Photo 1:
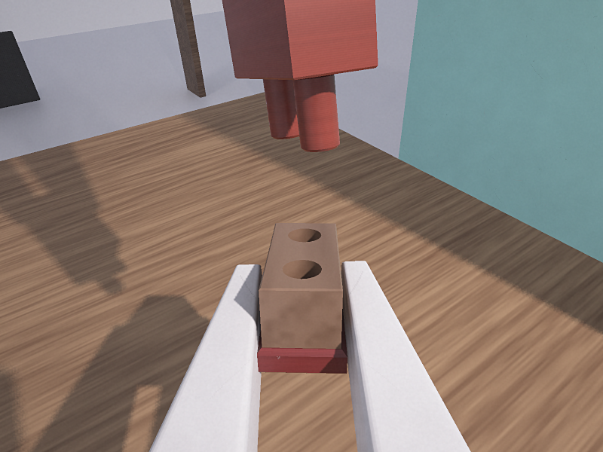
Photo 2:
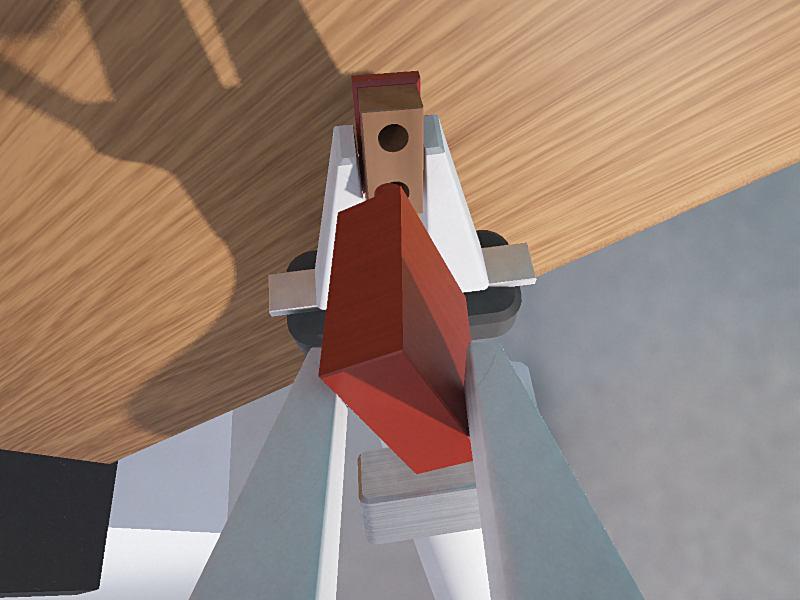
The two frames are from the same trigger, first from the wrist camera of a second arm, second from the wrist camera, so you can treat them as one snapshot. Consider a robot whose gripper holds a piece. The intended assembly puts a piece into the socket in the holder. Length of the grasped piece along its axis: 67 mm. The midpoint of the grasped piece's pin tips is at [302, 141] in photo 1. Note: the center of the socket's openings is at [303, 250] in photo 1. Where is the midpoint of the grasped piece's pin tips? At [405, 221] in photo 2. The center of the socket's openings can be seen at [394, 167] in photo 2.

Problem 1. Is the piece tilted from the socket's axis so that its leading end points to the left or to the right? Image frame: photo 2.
Right
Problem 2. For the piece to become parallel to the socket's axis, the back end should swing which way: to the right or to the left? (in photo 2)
Right
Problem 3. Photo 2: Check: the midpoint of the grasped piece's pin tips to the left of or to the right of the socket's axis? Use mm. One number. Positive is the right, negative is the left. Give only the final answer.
0.0
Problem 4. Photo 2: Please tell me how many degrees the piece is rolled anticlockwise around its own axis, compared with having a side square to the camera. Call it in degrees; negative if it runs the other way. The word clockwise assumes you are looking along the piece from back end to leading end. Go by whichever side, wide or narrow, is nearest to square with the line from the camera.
+24.8
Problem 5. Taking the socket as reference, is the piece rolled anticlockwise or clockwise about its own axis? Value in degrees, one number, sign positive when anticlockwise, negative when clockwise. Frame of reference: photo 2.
+24.8
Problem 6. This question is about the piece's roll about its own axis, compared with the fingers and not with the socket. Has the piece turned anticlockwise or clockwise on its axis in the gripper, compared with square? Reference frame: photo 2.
Anticlockwise
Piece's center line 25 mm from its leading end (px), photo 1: [289, 28]
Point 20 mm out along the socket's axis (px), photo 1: [302, 179]
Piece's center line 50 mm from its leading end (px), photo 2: [408, 357]
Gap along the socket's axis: 29.6 mm
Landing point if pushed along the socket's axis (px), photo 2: [394, 167]
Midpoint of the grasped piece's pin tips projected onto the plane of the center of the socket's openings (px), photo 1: [303, 250]
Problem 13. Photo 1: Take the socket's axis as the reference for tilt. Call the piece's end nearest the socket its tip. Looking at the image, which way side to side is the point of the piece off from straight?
Right
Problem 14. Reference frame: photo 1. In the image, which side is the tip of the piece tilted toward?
Right
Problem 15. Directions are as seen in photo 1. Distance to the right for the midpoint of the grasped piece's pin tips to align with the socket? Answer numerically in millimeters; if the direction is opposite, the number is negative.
0.0
